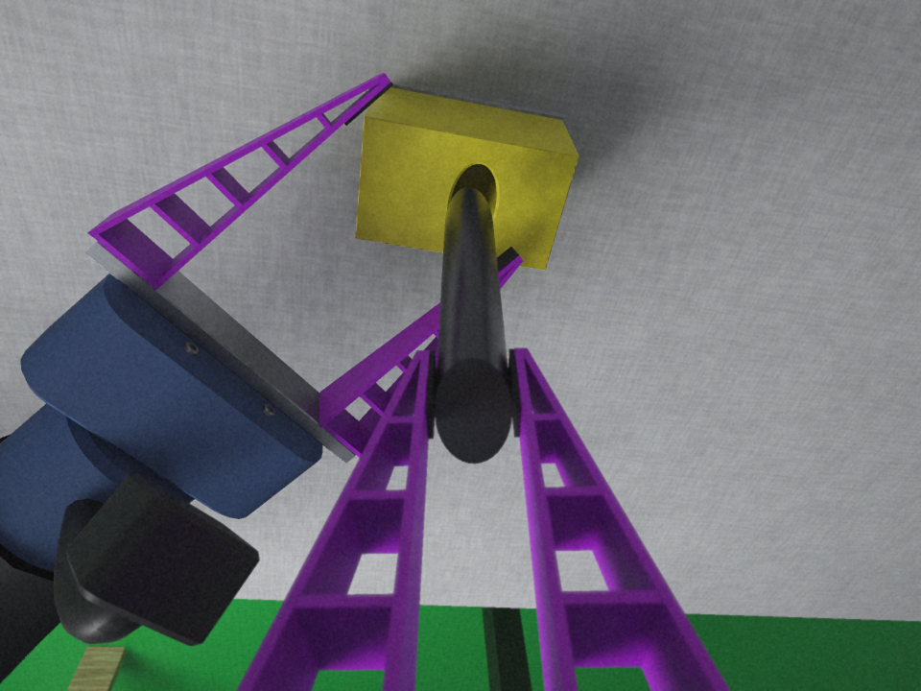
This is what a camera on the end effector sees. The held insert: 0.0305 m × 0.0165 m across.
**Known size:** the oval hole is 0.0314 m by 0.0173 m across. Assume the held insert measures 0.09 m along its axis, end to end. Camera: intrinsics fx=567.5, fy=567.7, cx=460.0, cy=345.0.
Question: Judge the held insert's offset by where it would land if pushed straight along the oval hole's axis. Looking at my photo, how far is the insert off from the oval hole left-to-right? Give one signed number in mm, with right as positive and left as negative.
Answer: -1.1 mm
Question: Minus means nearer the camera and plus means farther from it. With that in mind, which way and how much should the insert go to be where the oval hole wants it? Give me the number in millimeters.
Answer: +2.1 mm
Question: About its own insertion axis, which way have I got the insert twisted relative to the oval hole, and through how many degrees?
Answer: Counterclockwise, through 12 degrees.
